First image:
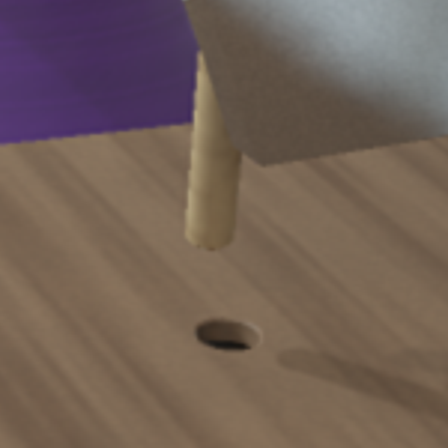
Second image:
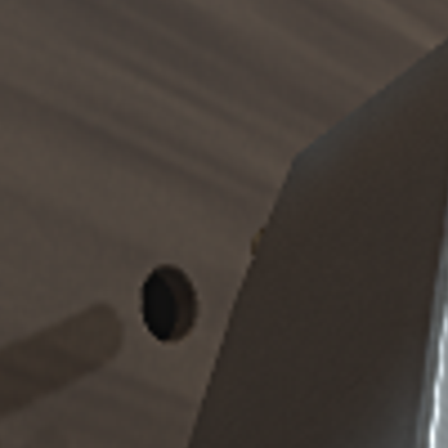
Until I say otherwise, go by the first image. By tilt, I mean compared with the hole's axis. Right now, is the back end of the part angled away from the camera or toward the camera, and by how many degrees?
Toward the camera, 10 degrees

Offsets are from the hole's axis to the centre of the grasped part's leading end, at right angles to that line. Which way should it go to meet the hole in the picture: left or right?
Right

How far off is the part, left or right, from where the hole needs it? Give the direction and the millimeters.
2.4 mm left

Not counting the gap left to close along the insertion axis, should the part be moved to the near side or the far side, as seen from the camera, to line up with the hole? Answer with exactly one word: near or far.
far

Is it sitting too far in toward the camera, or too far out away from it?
Too far in toward the camera
